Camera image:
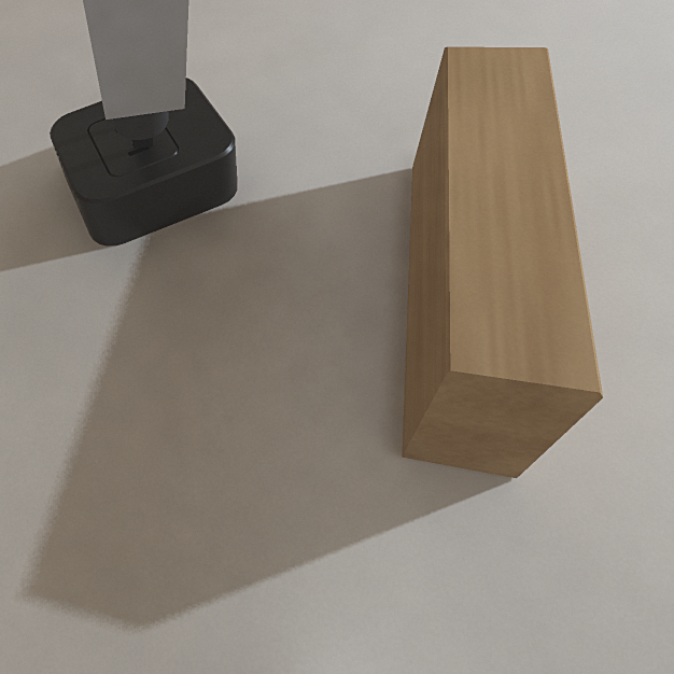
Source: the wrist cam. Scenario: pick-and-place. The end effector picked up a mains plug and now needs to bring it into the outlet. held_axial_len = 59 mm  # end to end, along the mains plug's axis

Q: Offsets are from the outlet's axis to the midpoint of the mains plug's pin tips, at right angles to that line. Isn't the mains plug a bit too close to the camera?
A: No

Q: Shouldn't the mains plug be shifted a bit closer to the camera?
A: Yes

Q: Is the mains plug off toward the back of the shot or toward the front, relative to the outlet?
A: Toward the back

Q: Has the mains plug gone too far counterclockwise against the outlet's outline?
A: No

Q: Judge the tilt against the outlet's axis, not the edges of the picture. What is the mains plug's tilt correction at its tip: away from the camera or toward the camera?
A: The tip needs 21° toward the camera.

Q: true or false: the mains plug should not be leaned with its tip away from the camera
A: true

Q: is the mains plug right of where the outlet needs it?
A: yes

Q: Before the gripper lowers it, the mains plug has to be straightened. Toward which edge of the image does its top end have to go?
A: Left
